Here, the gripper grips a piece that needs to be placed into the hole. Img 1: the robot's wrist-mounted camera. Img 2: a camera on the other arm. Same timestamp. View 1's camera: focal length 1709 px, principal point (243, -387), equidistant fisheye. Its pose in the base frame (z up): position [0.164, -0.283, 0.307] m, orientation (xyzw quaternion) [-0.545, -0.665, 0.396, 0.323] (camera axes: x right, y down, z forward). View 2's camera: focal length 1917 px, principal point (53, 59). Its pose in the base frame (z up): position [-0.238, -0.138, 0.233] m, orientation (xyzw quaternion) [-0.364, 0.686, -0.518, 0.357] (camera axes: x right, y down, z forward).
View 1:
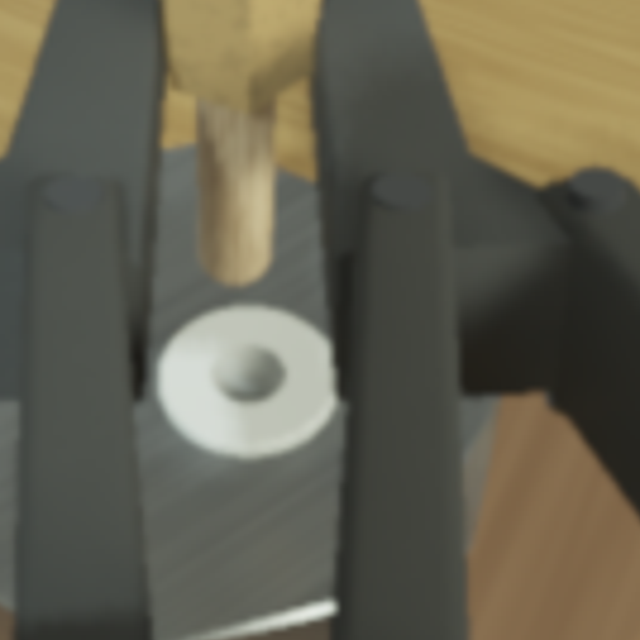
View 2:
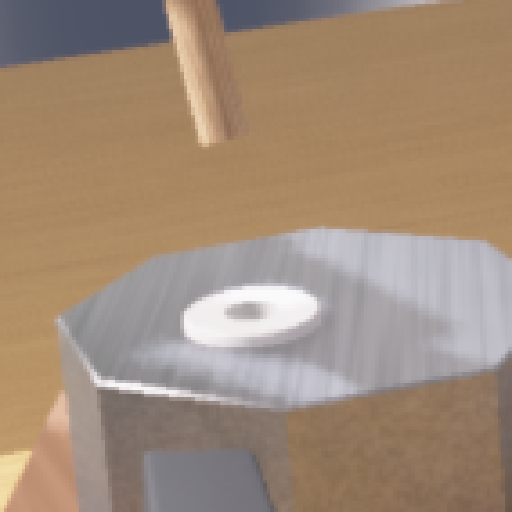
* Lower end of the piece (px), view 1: (234, 253)
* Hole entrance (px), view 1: (248, 373)
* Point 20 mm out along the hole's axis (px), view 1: (248, 281)
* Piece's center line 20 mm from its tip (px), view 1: (235, 167)
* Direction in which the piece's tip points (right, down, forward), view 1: [-0.01, 0.77, 0.64]
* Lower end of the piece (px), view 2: (225, 137)
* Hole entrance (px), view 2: (251, 310)
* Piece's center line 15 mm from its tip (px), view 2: (204, 54)
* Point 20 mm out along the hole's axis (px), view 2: (240, 200)
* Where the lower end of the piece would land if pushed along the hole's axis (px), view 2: (241, 303)
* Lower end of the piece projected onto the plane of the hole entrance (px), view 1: (235, 397)
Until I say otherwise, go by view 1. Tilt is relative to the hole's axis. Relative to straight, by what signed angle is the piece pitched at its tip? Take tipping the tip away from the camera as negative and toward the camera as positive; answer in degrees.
-11°
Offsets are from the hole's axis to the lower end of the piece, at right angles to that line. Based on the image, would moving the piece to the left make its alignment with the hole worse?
Yes
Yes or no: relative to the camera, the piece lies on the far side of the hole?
No
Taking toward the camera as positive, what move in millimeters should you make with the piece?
-4 mm
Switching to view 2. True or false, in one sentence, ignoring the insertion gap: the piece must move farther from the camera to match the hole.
False, it must not move farther from the camera.
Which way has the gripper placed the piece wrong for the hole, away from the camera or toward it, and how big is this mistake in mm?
Away from the camera, 4 mm.
